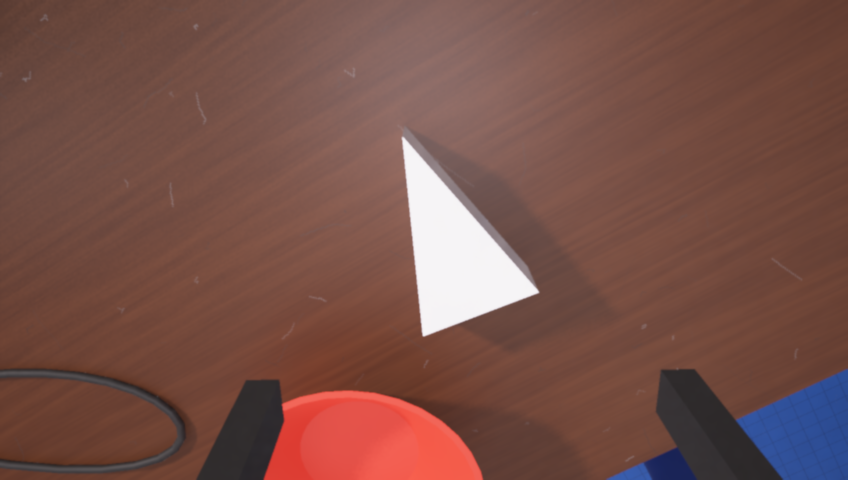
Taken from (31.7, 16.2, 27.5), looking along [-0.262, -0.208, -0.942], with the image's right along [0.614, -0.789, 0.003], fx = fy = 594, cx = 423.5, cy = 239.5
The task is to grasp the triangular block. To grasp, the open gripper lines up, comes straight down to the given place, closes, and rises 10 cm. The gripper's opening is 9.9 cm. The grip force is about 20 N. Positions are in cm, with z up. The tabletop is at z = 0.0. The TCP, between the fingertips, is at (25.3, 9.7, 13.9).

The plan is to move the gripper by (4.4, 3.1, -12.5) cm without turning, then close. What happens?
It's held firmly, and lifts cleanly.
